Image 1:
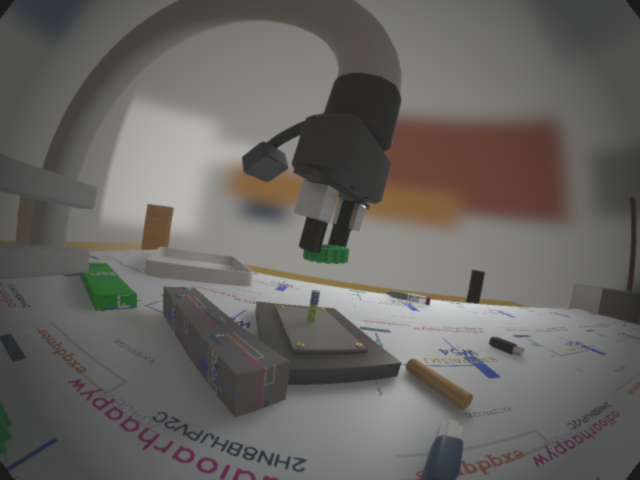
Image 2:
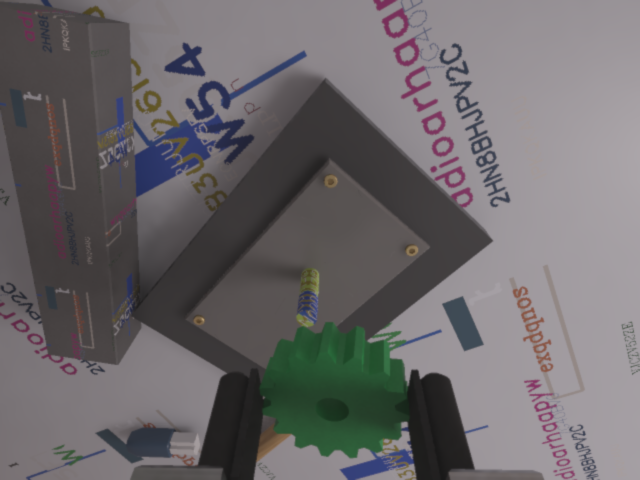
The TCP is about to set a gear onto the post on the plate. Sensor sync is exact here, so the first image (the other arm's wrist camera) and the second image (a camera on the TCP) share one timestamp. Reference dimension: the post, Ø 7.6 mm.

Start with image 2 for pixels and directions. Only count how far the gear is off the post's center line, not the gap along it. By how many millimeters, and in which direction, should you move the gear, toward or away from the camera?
1.9 mm away from the camera
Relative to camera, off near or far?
Near
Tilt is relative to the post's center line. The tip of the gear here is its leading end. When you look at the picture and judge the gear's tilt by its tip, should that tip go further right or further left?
The tip should go further left.
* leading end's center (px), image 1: (325, 259)
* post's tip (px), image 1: (316, 291)
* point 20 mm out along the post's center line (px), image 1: (319, 269)
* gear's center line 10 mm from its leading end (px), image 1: (326, 248)
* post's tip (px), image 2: (306, 318)
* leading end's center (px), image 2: (336, 376)
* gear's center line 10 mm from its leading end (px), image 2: (332, 404)
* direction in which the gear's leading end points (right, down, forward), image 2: [0.14, -0.46, 0.87]
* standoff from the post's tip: 2.83 cm
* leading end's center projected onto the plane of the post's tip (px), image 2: (335, 315)
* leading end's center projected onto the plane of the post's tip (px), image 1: (320, 289)
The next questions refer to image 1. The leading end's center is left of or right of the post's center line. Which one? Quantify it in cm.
0.39 cm right
